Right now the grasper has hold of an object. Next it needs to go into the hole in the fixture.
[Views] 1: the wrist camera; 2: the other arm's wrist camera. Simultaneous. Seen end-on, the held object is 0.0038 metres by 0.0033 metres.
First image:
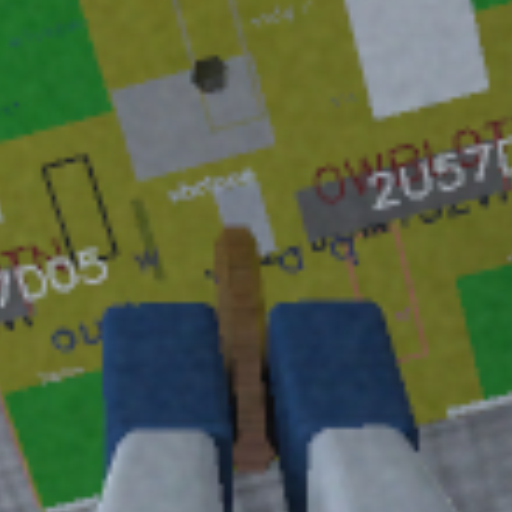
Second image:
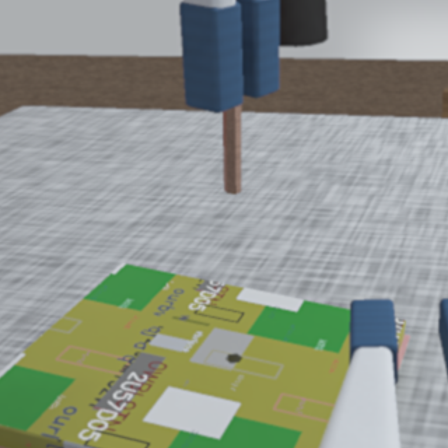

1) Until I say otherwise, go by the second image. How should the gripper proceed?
Swing the object's back end 2° closer to the camera, pivoting on its leading end. Turn it 16° counterclockwise, as seen from its back end. Then slide it straight in.
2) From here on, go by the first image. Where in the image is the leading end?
(235,242)
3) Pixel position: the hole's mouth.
(210,75)
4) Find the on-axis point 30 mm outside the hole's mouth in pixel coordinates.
(225,182)
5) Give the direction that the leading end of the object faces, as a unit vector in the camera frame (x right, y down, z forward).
[0.03, -0.47, 0.88]
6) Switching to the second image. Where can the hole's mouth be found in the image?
(233,358)
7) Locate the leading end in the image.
(232,191)
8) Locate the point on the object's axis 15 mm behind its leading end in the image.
(231,121)
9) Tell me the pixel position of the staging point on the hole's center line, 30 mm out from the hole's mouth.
(233,247)
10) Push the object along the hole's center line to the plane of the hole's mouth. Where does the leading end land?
(233,358)
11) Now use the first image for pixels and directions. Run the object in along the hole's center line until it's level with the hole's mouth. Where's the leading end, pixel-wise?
(212,75)
